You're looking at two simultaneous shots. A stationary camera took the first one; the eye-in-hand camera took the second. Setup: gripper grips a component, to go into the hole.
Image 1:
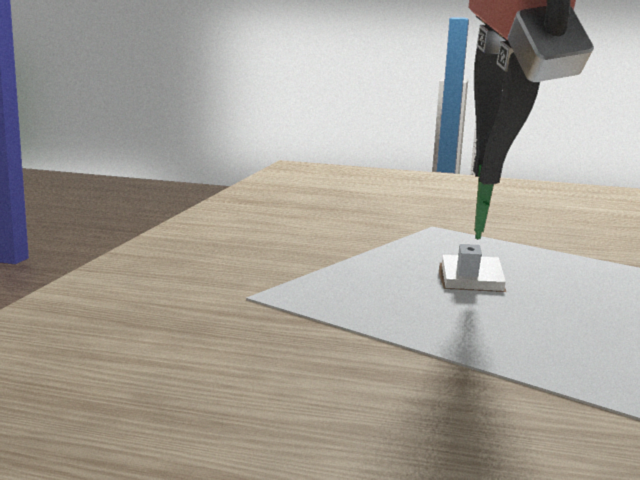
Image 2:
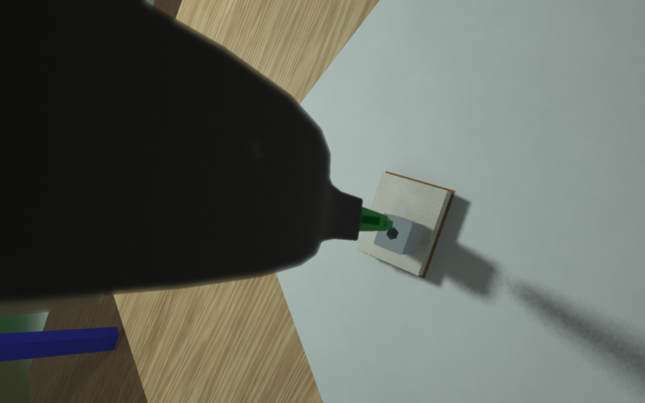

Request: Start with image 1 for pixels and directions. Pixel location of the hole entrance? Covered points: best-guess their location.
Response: [470, 248]

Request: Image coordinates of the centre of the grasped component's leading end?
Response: [477, 238]

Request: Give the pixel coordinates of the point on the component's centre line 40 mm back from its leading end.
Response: [484, 194]

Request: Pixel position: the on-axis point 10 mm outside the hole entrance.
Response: [472, 238]

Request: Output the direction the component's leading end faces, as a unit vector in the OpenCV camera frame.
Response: [-0.03, 0.87, 0.49]

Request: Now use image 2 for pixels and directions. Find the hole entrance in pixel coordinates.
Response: [392, 233]

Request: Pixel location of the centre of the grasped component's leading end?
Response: [388, 223]

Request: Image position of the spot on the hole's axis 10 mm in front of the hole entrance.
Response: [385, 232]

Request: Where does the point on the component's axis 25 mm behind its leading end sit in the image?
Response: [366, 220]

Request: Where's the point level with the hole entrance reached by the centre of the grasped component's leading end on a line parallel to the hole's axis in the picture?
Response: [395, 225]

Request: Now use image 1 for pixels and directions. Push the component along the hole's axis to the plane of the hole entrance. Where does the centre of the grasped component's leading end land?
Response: [476, 249]

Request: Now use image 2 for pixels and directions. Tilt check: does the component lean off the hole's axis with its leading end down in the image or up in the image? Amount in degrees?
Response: 0°

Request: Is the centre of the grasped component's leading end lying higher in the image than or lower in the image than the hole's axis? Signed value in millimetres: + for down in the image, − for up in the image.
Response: -4.5

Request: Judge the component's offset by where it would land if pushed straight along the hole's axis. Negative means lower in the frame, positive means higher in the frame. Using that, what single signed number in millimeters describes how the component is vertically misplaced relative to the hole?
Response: +4.5 mm

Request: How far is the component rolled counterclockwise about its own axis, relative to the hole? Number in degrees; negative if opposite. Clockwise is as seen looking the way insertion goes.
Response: +13

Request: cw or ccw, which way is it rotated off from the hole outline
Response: ccw

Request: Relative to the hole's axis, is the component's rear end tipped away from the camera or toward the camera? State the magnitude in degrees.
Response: 0°
